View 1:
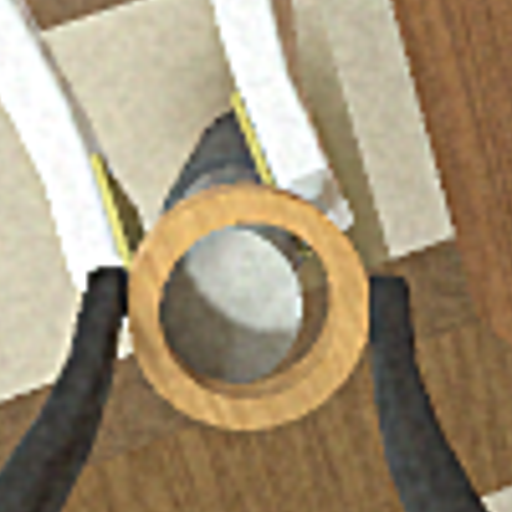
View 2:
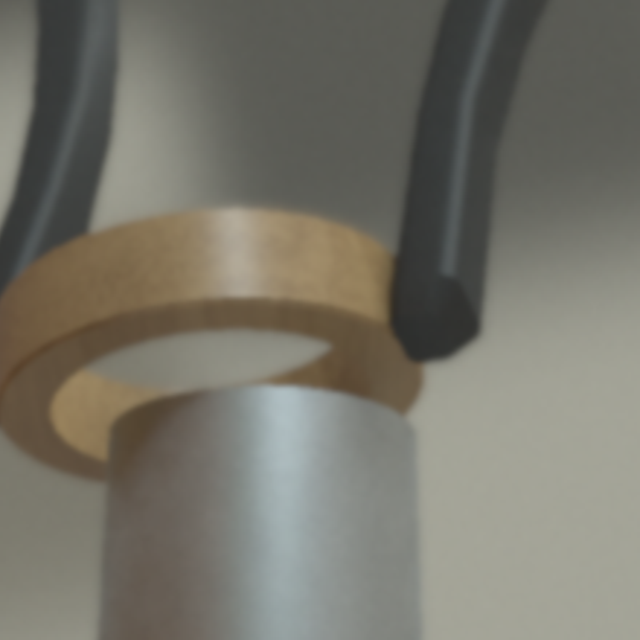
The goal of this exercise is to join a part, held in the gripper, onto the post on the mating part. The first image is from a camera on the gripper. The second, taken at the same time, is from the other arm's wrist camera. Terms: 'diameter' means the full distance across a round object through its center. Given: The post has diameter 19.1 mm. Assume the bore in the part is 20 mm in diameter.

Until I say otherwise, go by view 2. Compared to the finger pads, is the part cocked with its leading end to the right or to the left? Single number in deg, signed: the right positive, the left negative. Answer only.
8
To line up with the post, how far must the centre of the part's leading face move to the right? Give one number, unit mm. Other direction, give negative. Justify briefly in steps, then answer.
Leading end at (212, 406), post at (262, 439)
Gap along the axis ≈ 2.1 mm
Pushed straight on, it lands at (211, 437)
Its miss has a component of 51.5 px to the left
Scale that way ≈ 16.16 px/mm
Offset = 51.5 / 16.16 = 3.2 mm
Answer: 3.2
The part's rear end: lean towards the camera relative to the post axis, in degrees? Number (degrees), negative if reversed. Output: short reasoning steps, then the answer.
Leading end at (212, 406)
10 mm back along its center line: (200, 267)
If it were straight, that would be at (216, 260)
The difference has a component of 6.2 px further from the camera
At about 6.29 px/mm, that's 6.2 / 6.29 = 1.0 mm
Its rear end leans asin(1.0 / 10) = 6° that way, so its leading end points nearer to the camera
Answer: -6
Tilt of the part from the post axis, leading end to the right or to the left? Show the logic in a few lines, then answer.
Leading end at (212, 406)
10 mm back along its center line: (200, 267)
If it were straight, that would be at (216, 260)
The difference has a component of 16.3 px to the left
At about 15.28 px/mm, that's 16.3 / 15.28 = 1.1 mm
Its rear end leans asin(1.1 / 10) = 6° that way, so its leading end points to the right
Answer: right
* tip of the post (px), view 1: (218, 306)
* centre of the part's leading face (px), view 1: (243, 298)
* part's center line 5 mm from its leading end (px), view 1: (248, 309)
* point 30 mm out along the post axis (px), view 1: (206, 367)
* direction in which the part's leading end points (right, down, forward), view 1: [-0.09, -0.14, 0.99]
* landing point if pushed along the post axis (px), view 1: (243, 295)
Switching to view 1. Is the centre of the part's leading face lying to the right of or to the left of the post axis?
right
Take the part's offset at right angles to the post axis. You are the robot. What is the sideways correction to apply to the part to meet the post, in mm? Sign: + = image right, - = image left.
-2.9 mm
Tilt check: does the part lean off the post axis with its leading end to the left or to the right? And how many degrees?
8 degrees left
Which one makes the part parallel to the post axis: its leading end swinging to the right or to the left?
right
